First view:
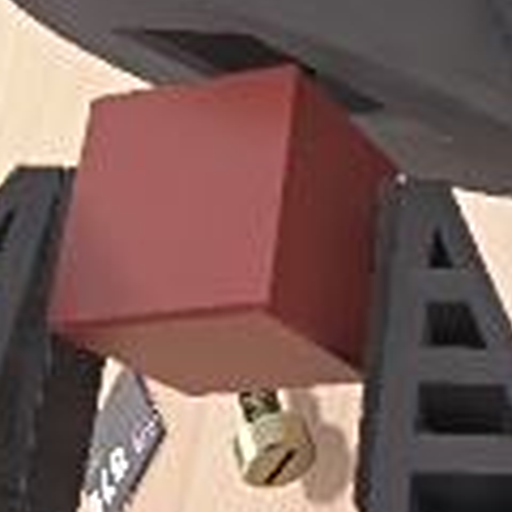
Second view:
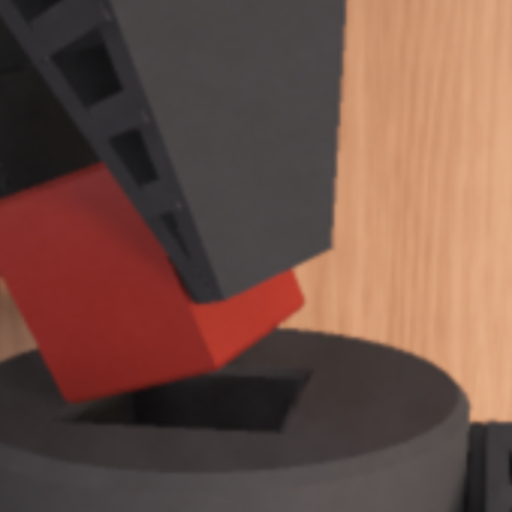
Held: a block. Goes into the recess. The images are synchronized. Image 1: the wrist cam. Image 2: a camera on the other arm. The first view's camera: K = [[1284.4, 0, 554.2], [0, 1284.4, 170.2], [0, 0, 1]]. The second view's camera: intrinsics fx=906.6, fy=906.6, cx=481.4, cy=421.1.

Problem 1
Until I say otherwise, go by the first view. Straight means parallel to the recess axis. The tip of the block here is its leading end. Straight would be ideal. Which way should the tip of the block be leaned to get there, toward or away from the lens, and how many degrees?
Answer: Toward the lens, 19°
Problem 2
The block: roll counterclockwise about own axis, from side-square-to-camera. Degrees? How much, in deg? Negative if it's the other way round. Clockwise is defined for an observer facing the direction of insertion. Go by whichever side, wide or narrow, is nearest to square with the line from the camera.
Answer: +34
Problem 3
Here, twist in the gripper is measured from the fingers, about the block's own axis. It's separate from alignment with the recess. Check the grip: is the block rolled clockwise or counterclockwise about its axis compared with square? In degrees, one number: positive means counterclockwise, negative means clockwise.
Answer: +21
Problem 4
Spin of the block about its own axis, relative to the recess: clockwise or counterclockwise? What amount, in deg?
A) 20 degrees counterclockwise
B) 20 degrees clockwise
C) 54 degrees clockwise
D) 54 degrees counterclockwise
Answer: B
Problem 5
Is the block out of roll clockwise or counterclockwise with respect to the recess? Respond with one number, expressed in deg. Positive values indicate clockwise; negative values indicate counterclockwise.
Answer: +20
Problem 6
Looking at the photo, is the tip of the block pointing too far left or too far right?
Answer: It's pointing too far left.
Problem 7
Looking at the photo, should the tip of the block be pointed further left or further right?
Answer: It should be pointed further right.
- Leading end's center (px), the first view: x=254, y=129
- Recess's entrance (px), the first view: x=278, y=83
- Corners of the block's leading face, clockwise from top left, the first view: x=103, y=94, x=295, y=63, x=392, y=160, x=220, y=183
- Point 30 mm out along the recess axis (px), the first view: x=166, y=384
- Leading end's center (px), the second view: x=194, y=354
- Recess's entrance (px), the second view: x=196, y=392
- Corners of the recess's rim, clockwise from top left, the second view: x=63, y=418, x=130, y=361, x=304, y=370, x=275, y=429
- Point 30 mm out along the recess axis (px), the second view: x=186, y=132
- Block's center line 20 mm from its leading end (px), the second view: x=118, y=189
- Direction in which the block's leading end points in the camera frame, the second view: [0.31, 0.89, 0.35]
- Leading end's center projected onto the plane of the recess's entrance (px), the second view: x=195, y=394
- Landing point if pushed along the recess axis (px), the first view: x=272, y=81
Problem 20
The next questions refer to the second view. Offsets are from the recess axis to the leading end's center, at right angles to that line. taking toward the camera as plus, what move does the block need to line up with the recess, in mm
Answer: -0.7 mm
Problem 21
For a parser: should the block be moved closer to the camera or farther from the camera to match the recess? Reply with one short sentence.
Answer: It should be moved farther from the camera.
